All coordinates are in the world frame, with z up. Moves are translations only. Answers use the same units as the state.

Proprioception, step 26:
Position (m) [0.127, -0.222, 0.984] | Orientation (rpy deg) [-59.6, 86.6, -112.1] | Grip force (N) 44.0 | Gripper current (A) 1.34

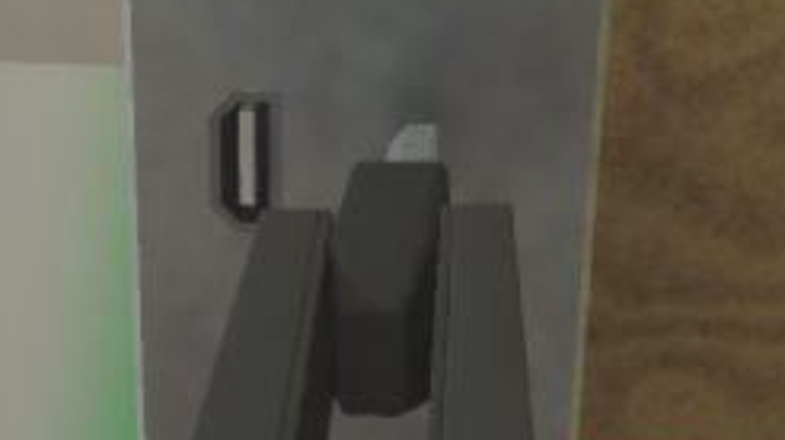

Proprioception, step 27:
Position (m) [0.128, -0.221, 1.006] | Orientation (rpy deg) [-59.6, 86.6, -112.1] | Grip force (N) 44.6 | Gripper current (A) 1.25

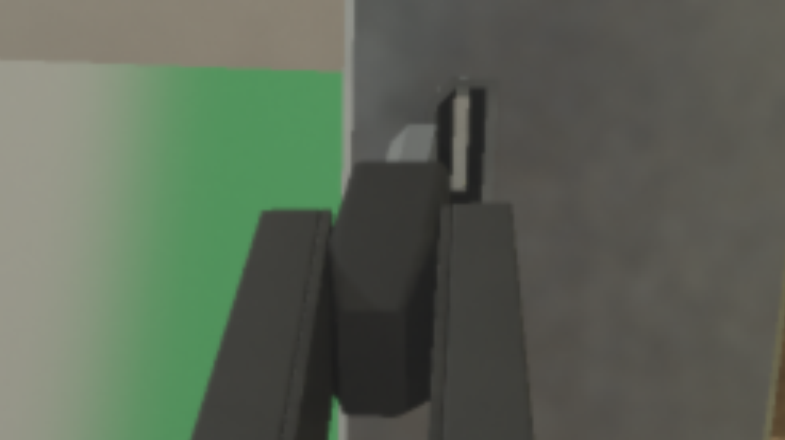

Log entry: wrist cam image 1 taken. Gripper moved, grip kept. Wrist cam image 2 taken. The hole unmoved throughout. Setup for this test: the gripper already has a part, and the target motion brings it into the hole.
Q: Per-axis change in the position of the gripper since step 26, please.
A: [0.001, 0.001, 0.022]
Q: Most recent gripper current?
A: 1.25 A
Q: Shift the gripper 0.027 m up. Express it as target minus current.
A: [0.000, 0.000, 0.027]
